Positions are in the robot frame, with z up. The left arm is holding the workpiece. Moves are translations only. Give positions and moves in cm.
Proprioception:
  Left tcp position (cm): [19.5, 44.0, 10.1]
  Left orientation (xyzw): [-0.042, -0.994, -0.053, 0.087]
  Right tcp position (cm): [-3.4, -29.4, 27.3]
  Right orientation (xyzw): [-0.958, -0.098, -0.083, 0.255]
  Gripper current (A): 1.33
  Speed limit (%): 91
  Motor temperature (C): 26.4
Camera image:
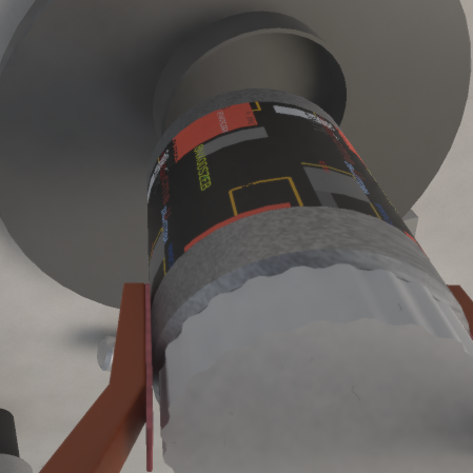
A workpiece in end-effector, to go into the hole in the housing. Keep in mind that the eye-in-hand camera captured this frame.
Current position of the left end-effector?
[19.5, 44.0, 10.1]
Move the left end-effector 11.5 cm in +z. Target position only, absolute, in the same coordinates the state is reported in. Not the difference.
[19.5, 44.0, 21.6]
